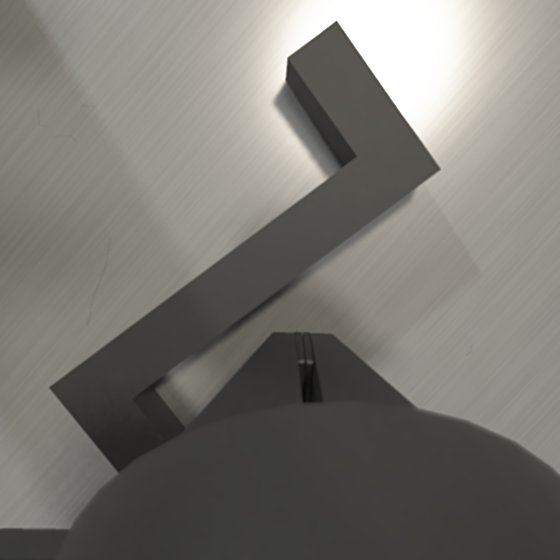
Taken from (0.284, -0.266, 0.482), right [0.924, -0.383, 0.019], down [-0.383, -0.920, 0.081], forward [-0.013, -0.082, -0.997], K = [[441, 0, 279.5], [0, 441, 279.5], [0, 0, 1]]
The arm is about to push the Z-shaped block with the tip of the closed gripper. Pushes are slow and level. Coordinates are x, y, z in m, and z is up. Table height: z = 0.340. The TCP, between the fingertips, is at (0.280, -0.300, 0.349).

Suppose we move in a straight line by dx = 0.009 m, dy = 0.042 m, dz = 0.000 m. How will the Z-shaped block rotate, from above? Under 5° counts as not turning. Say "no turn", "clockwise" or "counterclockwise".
counterclockwise

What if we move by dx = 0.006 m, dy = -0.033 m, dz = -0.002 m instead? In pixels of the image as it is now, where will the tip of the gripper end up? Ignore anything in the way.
(356, 438)

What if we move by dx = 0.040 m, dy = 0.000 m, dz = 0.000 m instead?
(422, 302)

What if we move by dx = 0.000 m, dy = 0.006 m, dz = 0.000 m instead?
(293, 335)
